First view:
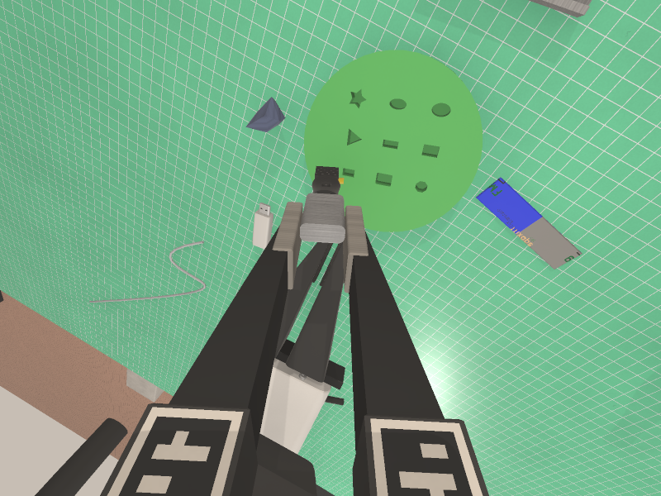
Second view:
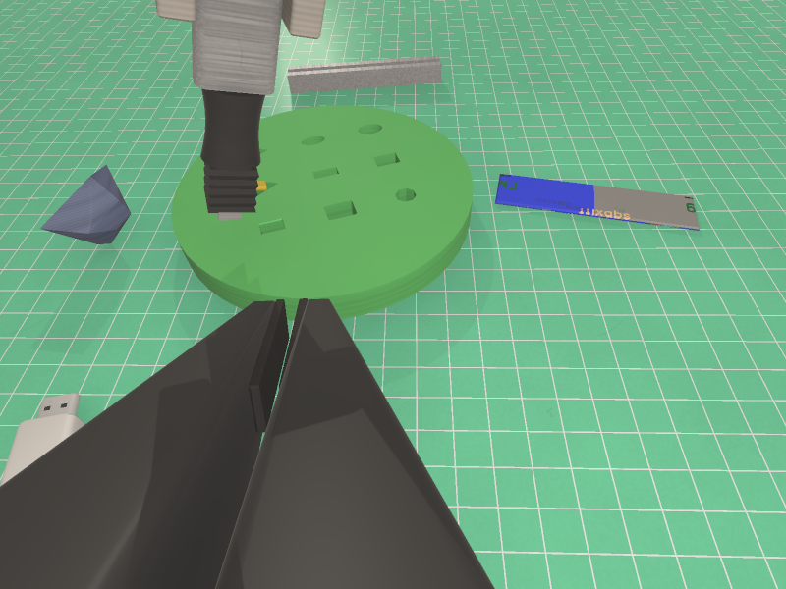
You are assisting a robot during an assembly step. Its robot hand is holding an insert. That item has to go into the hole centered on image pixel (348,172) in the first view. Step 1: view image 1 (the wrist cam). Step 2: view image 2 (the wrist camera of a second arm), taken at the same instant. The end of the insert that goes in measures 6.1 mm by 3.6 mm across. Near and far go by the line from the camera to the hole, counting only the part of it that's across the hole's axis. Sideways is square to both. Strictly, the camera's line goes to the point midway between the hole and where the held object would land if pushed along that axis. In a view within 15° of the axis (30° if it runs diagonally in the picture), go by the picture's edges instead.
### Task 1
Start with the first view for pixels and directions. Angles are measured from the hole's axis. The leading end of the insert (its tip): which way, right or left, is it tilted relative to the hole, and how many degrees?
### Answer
Left, 17°
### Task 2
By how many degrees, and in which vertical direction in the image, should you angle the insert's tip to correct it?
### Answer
2° down
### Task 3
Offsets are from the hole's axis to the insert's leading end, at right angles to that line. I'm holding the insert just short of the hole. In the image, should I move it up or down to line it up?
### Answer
down
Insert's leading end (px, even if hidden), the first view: (327, 173)
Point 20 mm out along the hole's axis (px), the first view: (338, 183)
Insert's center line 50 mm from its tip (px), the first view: (324, 213)
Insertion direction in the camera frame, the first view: [0.31, -0.48, 0.82]
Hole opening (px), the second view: (271, 226)
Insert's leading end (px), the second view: (229, 216)
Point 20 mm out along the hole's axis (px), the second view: (255, 169)
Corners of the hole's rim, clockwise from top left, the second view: (259, 224), (281, 218), (284, 228), (261, 233)
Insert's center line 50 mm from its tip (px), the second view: (236, 30)
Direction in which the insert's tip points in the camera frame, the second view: [-0.26, 0.68, 0.69]
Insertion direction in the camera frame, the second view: [0.03, 0.64, 0.77]
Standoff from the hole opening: 7.1 mm
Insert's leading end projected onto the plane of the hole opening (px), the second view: (236, 234)
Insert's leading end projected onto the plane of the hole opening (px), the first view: (331, 169)
